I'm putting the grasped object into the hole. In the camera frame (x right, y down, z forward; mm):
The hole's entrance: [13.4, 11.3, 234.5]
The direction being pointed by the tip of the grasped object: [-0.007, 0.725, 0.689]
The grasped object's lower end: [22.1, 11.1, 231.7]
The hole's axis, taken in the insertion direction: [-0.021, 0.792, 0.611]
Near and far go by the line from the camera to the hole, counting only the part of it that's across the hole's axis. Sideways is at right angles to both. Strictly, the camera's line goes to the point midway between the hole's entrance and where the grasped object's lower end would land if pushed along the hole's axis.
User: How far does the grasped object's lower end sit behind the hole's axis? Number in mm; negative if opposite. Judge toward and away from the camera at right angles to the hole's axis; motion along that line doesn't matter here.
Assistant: -1

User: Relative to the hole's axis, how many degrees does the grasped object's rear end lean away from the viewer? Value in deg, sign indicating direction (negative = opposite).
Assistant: -6

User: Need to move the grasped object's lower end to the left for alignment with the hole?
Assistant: Yes

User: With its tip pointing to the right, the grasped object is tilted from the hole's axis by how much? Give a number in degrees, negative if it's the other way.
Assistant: 0
